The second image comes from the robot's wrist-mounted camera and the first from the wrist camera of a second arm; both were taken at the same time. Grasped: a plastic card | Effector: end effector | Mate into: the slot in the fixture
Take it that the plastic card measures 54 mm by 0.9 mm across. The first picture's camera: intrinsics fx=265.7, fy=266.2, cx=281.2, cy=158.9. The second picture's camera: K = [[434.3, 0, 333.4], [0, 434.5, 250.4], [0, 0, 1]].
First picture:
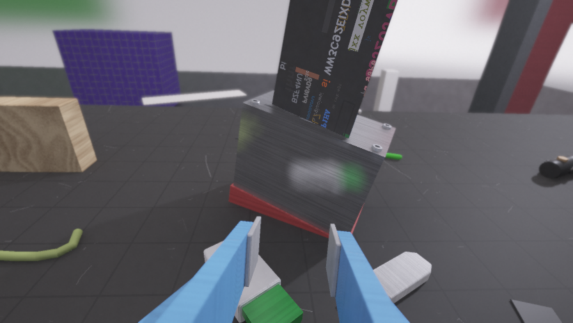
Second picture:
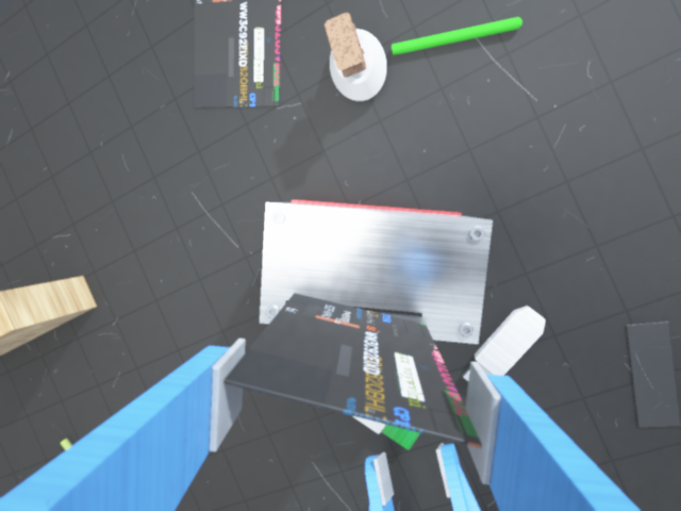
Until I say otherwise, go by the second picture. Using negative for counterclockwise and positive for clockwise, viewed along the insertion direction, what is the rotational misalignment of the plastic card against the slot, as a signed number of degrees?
+8°
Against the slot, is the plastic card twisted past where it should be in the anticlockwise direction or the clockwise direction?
clockwise
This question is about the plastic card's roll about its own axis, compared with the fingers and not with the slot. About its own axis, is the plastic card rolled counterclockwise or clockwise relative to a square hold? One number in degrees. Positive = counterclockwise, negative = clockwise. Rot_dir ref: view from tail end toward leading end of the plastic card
-8
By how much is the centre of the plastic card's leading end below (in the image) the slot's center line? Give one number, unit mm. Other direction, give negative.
0.2
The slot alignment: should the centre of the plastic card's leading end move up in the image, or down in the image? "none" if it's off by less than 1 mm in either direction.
none
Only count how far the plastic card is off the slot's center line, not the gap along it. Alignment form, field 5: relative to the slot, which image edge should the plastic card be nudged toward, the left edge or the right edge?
Left edge
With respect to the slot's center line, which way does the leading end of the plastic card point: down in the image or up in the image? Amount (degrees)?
0°
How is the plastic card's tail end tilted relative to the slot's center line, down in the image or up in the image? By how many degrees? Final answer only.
0°
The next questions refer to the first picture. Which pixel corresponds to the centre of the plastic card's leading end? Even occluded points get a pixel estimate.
(307, 120)
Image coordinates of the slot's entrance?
(303, 118)
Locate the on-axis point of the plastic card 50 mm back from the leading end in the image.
(331, 27)
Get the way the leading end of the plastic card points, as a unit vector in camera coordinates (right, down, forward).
[-0.18, 0.83, 0.52]
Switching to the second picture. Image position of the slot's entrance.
(353, 308)
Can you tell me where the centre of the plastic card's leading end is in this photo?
(359, 309)
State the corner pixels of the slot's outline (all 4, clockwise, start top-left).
(286, 300), (421, 312), (420, 317), (286, 304)
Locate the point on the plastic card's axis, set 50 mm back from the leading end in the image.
(355, 352)
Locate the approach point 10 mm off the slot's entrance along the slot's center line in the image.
(352, 315)
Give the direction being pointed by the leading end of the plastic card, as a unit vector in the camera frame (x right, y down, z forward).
[0.08, -0.11, 0.99]
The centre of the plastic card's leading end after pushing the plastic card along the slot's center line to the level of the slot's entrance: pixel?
(359, 309)
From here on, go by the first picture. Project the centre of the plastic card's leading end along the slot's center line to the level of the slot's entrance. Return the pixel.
(307, 120)
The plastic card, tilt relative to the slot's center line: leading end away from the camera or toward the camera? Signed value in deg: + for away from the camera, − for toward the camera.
0
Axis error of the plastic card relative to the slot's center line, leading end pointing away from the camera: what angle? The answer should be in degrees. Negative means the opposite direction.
0
